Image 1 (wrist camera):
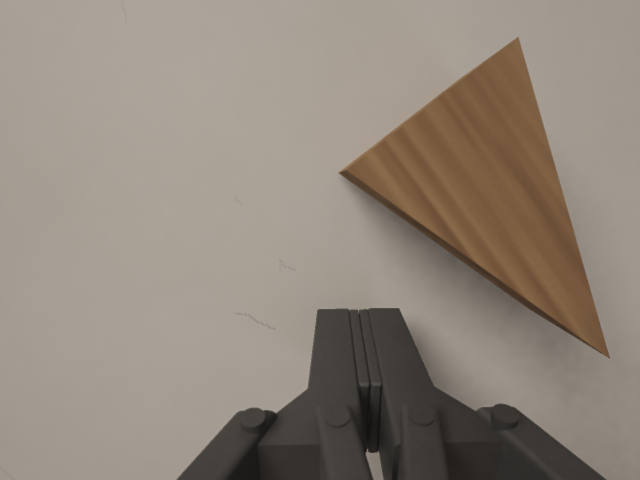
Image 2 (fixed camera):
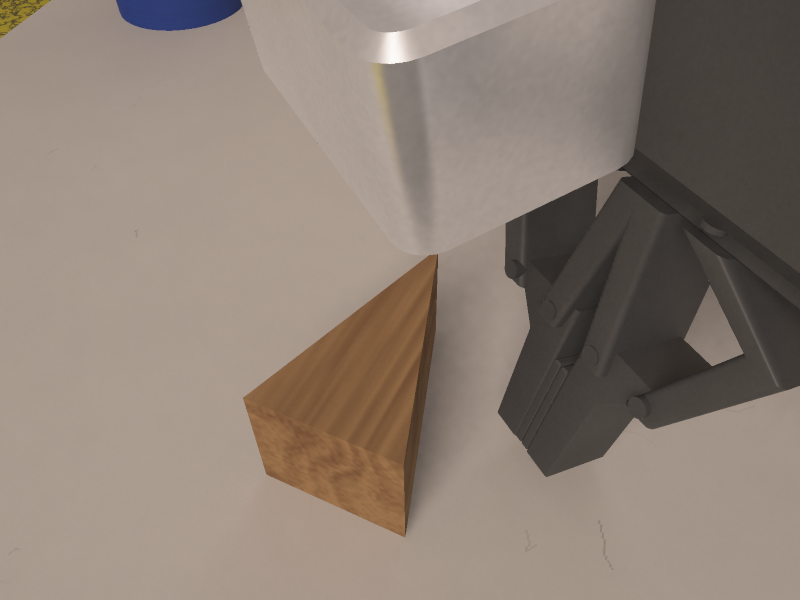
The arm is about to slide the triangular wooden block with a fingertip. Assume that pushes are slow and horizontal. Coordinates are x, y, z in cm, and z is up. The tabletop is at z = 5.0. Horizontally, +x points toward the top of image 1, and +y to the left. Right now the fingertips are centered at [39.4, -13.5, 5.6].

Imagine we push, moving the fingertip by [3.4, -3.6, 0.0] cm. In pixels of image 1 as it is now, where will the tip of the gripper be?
[493, 217]

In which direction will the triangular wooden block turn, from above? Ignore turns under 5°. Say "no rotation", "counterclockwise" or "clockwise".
counterclockwise

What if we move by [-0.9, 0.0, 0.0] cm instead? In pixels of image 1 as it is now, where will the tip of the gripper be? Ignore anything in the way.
[357, 369]

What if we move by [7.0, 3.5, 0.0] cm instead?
[222, 76]
